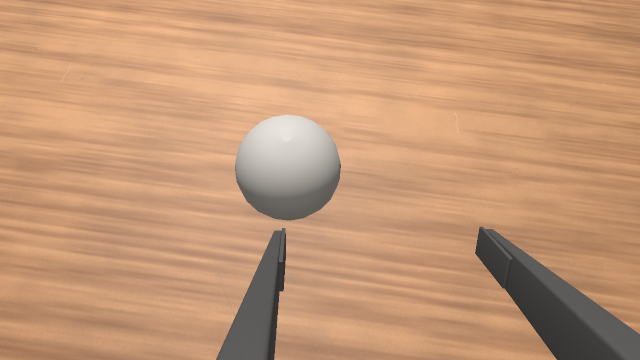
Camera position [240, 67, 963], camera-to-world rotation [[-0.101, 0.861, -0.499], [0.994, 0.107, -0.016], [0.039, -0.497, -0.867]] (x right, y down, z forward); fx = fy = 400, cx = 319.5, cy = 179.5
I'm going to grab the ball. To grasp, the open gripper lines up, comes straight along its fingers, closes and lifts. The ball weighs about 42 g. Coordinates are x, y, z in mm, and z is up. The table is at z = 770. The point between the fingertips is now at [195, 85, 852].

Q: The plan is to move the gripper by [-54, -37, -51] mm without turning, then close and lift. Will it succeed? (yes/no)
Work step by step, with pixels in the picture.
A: Open fingertips: [228, 166] and [348, 166]
Their height above the table: 31 mm
Way in: clear.
The fingers overlap it by 20 mm from their tips.
Width at the pads: 49 mm
Once gripped, the pads press on it about 15° from head-on.
Weight: about 42 g
Center of mass: [288, 167]
The pads can hold that.
Answer: yes

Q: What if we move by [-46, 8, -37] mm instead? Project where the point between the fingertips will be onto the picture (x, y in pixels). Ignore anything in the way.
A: [388, 174]

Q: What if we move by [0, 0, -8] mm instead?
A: [377, 250]

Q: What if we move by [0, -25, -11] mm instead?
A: [300, 244]

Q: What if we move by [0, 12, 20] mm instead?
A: [444, 217]

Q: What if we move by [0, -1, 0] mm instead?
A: [379, 240]

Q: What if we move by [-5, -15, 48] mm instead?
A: [347, 121]

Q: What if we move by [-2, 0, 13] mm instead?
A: [391, 216]

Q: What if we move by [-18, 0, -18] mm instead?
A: [374, 212]
